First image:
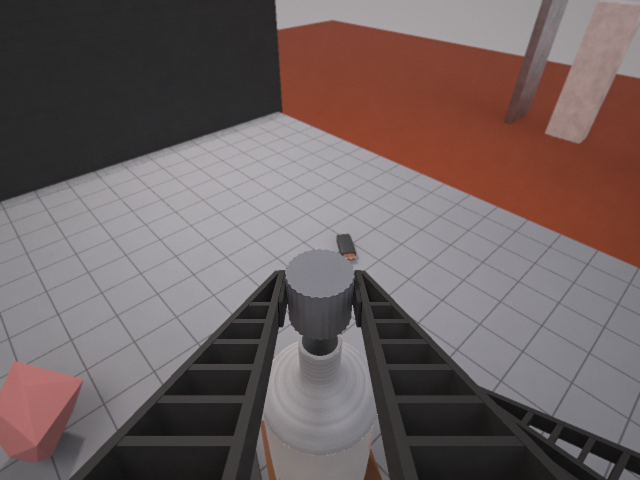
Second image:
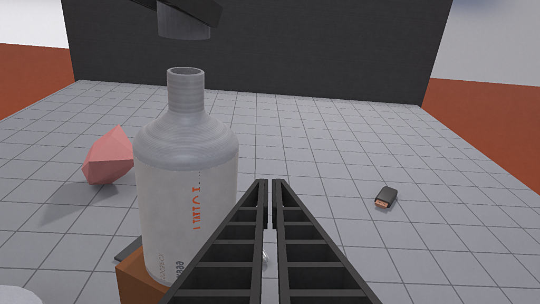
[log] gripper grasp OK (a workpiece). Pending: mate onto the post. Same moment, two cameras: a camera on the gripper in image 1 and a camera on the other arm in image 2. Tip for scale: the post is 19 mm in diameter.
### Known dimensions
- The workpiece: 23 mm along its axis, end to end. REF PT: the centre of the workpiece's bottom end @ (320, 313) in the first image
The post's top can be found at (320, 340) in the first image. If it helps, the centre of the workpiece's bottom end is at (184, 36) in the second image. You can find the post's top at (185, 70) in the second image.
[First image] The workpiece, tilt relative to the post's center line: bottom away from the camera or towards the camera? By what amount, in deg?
0°
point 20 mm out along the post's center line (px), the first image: (320, 309)
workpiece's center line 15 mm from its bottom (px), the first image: (319, 287)
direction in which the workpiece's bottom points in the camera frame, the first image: [0.00, 0.77, 0.64]
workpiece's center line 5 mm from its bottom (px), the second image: (184, 25)
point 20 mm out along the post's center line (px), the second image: (184, 30)
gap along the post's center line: 17.3 mm
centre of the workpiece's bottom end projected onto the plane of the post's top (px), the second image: (185, 70)
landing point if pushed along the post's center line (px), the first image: (320, 340)
